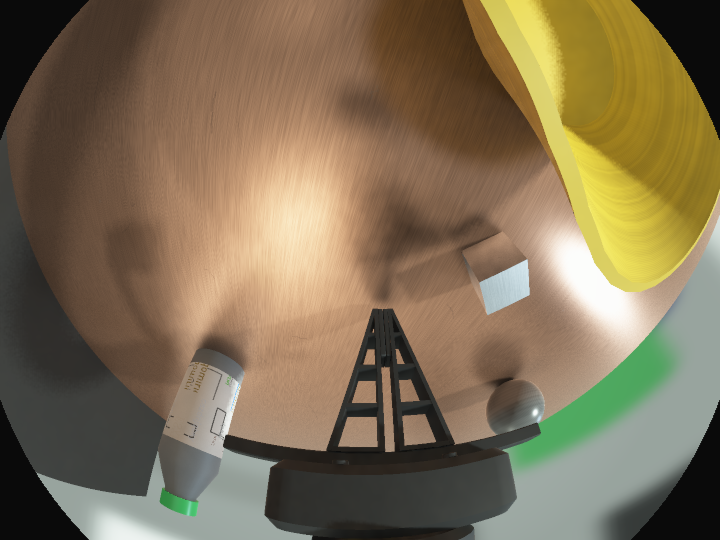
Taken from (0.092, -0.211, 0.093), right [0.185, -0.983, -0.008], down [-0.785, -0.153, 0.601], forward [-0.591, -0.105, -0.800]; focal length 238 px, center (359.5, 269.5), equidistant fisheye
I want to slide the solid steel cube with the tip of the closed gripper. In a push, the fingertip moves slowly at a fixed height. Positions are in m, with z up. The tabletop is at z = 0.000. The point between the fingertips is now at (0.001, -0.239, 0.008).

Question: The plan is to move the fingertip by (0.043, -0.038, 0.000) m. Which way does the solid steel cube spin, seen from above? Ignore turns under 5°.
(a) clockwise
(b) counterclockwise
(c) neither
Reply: a

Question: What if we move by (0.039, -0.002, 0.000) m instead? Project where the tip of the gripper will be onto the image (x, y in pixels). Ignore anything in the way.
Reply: (408, 256)
